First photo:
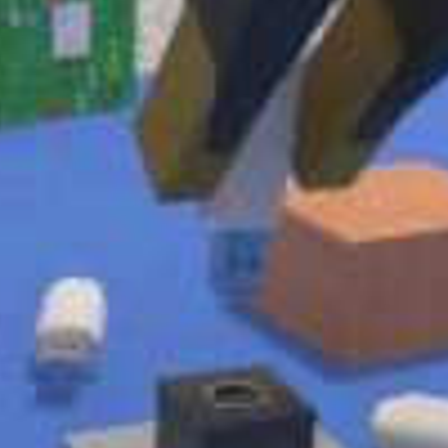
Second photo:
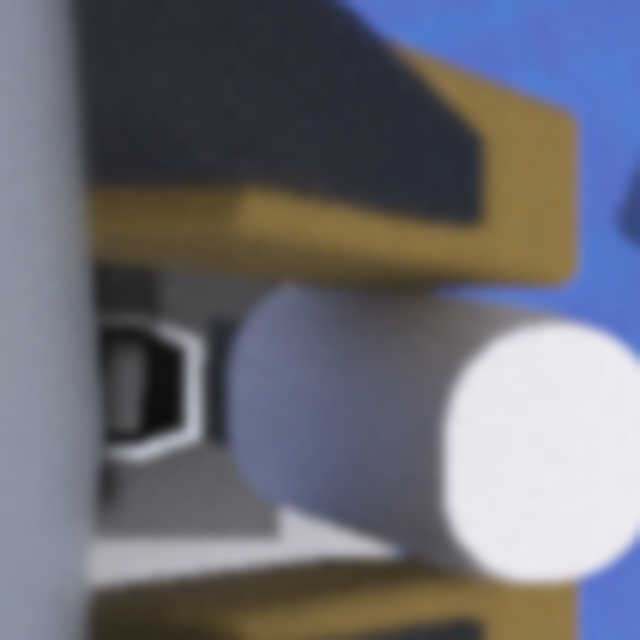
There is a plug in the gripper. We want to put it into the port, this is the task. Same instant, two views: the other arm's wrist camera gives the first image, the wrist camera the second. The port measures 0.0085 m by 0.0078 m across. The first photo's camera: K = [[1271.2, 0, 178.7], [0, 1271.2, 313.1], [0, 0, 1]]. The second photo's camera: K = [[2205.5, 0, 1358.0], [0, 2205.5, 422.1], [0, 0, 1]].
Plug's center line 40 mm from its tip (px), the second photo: (536, 448)
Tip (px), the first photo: (229, 289)
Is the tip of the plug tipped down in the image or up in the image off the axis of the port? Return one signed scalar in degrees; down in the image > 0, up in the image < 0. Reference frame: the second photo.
-6.1
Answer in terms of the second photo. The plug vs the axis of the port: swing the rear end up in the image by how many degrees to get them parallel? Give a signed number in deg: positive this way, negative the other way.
6.1
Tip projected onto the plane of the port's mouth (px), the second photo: (188, 381)
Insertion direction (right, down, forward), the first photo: [-0.04, 0.93, 0.37]
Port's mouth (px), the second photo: (126, 386)
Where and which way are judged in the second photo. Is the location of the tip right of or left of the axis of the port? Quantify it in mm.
Right, 3.9 mm
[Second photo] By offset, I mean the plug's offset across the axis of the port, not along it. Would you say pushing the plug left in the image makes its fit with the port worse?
No
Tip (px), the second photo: (264, 378)
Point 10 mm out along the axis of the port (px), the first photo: (238, 341)
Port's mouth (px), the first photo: (235, 394)
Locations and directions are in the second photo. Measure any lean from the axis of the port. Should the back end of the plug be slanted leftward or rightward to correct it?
It should be slanted leftward.
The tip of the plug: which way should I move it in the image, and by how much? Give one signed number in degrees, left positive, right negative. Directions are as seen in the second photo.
-3.1°
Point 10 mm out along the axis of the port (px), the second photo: (163, 384)
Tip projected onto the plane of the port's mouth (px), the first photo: (224, 385)
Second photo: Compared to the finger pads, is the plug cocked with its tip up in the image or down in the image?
Up
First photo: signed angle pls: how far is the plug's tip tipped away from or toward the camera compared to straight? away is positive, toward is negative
-5.5°
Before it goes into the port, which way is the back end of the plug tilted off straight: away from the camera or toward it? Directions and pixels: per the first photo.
The back end is tilted 5.5° away from the camera.
